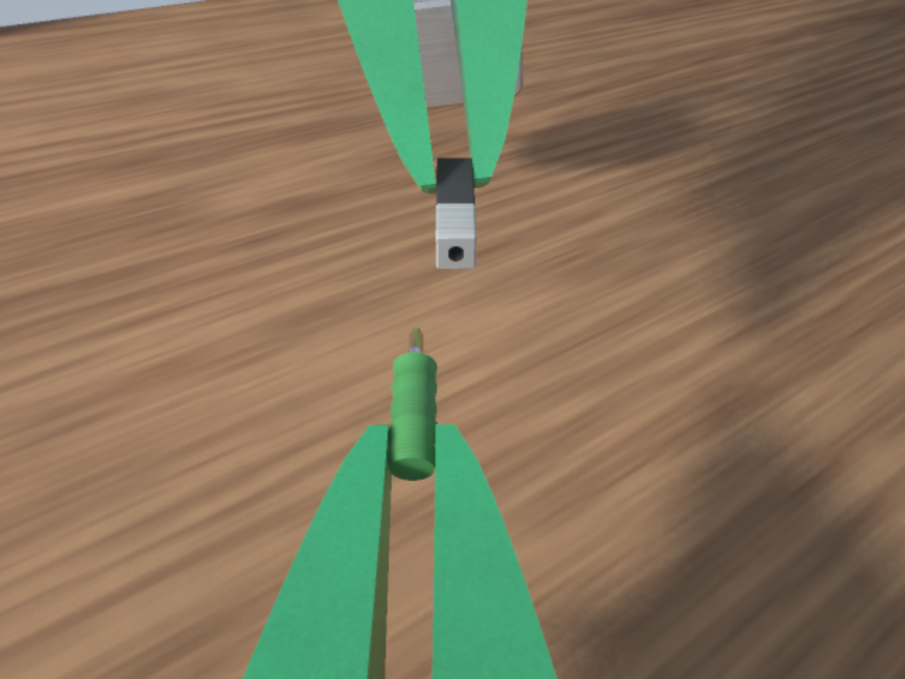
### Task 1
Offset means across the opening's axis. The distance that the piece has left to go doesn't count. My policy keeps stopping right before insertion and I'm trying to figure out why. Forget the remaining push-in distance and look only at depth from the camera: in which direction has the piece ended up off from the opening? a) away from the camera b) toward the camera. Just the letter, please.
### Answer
a

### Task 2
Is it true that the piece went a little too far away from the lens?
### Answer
Yes

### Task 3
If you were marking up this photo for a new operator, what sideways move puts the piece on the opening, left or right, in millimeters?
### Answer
Right, 7.4 mm
